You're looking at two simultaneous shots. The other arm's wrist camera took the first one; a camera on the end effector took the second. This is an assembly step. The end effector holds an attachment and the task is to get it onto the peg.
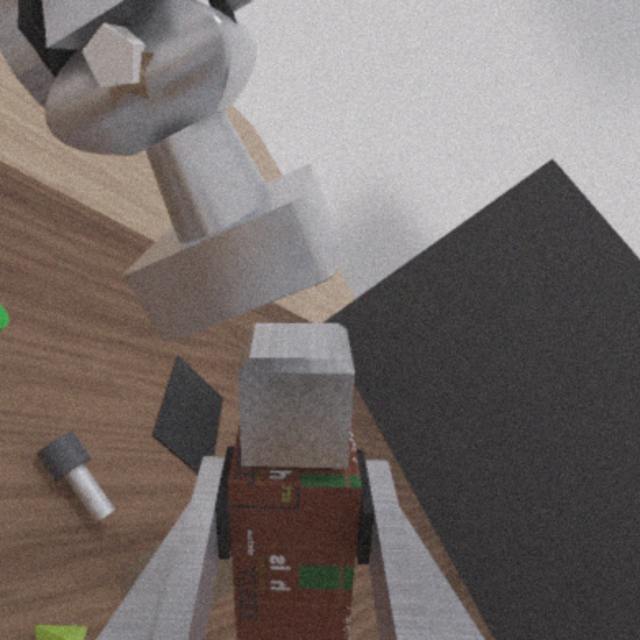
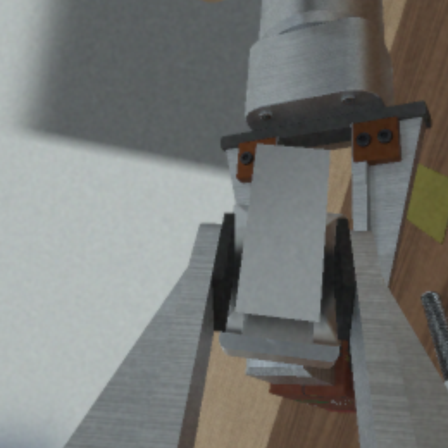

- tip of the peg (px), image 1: [296, 339]
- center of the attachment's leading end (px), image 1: [255, 280]
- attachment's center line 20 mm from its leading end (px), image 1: [203, 168]
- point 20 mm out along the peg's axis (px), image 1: [297, 234]
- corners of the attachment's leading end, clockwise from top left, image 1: [198, 283], [336, 225], [336, 277], [159, 346]
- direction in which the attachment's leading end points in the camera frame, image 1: [0.41, 0.81, 0.41]
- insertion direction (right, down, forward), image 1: [0.02, 0.88, 0.47]
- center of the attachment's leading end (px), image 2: [282, 305]
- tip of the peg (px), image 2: [276, 337]
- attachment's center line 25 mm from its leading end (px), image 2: [283, 281]
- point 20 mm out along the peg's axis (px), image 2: [247, 322]
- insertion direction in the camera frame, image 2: [0.45, 0.44, 0.77]
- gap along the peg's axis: 13.4 mm
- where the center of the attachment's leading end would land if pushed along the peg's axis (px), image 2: [300, 316]
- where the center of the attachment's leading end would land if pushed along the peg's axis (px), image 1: [256, 351]
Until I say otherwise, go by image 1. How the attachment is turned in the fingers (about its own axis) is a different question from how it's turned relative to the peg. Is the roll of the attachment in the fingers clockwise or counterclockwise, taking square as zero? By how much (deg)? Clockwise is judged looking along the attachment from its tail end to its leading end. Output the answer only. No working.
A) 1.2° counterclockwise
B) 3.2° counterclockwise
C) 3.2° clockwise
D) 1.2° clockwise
C
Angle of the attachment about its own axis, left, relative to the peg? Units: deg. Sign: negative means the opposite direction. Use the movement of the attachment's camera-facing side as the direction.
+3.2
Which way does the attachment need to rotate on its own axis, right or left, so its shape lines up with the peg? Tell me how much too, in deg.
3.2° right
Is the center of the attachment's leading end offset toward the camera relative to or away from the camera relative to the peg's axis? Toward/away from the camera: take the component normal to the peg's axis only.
toward
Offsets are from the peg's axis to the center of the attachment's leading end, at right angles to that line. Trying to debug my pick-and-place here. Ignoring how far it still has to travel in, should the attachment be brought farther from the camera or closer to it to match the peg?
Farther
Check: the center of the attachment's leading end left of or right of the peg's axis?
left
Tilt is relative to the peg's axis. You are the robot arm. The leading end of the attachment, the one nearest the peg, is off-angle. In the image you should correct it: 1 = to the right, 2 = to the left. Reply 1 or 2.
2
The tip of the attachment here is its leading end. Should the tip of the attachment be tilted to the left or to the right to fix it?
The tip should be tilted to the left.
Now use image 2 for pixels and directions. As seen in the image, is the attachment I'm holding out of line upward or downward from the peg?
upward
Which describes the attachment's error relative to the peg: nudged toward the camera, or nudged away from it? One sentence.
It's nudged toward the camera.
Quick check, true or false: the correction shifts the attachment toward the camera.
False
